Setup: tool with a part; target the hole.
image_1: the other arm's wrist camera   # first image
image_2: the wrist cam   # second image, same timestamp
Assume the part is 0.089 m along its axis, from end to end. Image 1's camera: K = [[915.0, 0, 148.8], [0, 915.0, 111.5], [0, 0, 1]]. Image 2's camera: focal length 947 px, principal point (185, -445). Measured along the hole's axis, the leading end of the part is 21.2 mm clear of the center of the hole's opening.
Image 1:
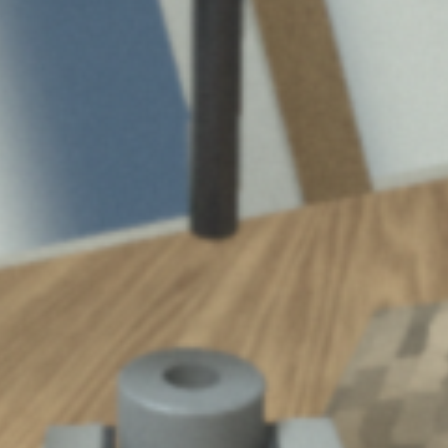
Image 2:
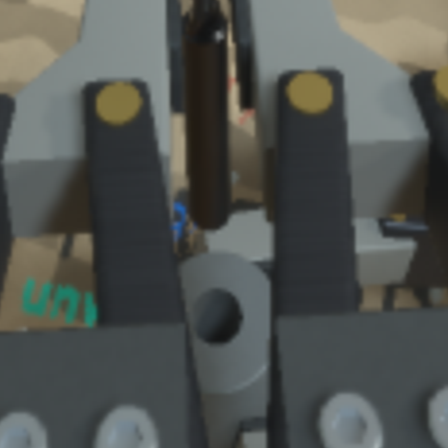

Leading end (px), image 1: (213, 234)
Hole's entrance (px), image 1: (191, 376)
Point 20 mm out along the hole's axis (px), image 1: (194, 241)
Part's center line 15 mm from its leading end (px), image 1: (215, 128)
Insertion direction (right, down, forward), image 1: [-0.01, 0.99, 0.15]
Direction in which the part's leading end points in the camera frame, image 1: [-0.01, 0.98, 0.18]
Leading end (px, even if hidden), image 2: (210, 211)
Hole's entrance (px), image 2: (216, 316)
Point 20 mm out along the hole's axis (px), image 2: (211, 234)
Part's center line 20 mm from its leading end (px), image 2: (207, 121)
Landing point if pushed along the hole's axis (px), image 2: (215, 298)
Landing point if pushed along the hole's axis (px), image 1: (210, 377)
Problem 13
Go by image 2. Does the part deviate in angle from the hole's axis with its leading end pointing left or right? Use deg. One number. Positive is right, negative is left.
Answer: -1
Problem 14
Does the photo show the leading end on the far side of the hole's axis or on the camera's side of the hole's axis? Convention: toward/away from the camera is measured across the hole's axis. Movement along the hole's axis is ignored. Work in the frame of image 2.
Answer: Far side
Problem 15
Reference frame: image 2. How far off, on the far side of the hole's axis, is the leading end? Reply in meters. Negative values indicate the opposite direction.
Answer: 0.0026
